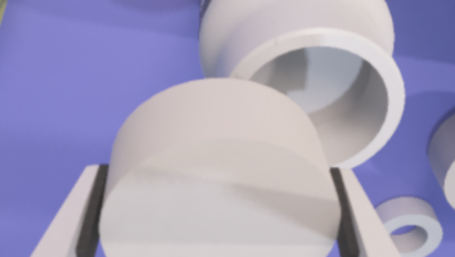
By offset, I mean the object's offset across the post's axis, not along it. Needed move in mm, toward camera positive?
6 mm
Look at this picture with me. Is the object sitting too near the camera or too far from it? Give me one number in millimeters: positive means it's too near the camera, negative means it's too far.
-6 mm
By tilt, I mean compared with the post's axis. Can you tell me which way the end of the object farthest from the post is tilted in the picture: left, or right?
Right
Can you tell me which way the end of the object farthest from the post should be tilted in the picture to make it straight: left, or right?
Left
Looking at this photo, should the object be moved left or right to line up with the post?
It should be moved right.
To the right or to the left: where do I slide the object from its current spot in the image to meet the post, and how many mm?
To the right, 26 mm
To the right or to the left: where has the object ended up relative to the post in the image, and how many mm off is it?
To the left, 26 mm
